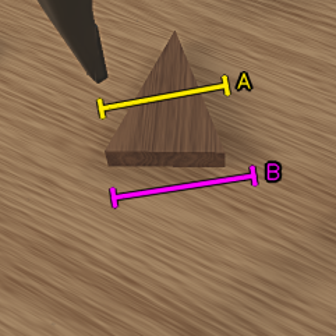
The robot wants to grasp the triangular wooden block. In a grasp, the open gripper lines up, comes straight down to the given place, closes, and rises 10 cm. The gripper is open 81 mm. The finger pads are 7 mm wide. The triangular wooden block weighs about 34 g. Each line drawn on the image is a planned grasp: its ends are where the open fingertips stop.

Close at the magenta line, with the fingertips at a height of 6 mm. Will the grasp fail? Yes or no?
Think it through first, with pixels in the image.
Open fingertips: (113, 197) and (253, 175)
Way in: clear.
Between the pads: nothing. They close 9 mm to the side of it.
Answer: Yes
